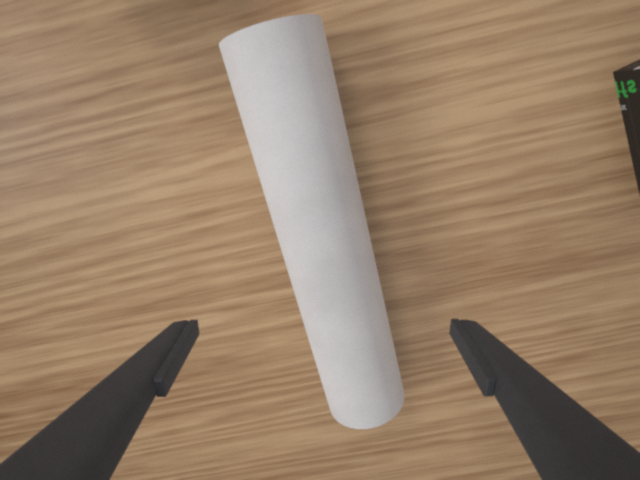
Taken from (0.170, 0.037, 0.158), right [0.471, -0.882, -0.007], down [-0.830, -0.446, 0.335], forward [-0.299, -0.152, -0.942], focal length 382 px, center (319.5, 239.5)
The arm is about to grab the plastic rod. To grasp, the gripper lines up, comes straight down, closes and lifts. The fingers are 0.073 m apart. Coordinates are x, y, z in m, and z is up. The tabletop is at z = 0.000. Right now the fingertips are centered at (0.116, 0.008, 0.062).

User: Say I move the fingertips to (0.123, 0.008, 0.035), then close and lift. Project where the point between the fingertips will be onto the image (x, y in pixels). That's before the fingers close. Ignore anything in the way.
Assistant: (332, 268)

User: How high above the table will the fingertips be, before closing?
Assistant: 0.035 m

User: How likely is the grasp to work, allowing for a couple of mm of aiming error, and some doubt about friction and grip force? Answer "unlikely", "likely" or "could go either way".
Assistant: unlikely

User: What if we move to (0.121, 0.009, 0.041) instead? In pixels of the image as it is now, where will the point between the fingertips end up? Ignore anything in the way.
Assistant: (326, 280)
